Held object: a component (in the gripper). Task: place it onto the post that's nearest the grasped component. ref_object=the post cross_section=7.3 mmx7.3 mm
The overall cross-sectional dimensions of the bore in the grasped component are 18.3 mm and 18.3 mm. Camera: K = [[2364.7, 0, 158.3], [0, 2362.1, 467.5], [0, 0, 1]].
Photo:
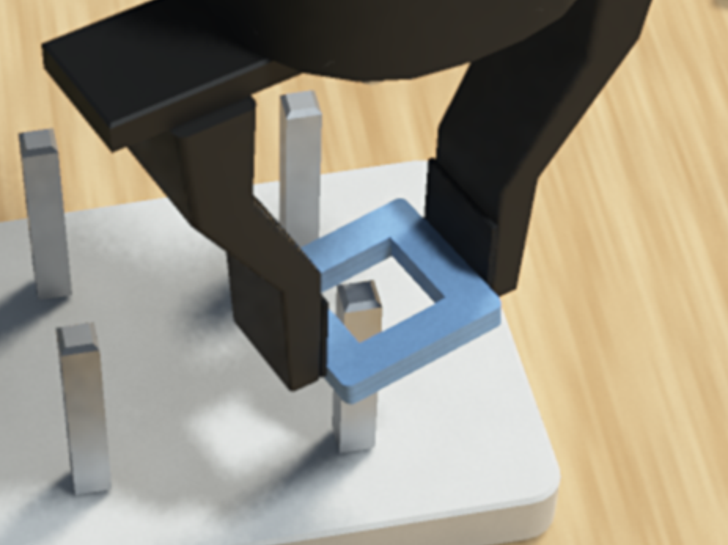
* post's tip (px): [359, 292]
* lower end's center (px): [376, 308]
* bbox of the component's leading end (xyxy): [252, 215, 505, 408]
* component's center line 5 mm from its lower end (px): [375, 290]
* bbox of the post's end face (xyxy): [343, 280, 376, 304]
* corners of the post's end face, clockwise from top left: [343, 284], [370, 280], [376, 299], [349, 304]
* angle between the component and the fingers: 5°
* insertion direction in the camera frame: [0.04, 0.62, 0.78]
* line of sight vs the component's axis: 41°
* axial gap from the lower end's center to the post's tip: 9.0 mm
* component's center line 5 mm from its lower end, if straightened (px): [377, 290]
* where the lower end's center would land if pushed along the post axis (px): [375, 341]
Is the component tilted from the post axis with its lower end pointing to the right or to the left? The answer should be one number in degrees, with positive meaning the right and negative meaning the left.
5
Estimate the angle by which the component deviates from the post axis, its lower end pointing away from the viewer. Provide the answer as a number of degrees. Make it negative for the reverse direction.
1
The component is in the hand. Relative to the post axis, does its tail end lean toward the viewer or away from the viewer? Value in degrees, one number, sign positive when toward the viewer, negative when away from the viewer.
1
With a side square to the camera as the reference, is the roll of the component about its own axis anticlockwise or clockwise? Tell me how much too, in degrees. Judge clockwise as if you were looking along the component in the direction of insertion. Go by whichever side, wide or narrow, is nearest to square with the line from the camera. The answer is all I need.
29° anticlockwise
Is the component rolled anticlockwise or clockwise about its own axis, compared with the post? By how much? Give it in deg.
20° anticlockwise
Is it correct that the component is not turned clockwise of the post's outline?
Yes
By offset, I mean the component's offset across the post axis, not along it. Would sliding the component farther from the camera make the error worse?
No
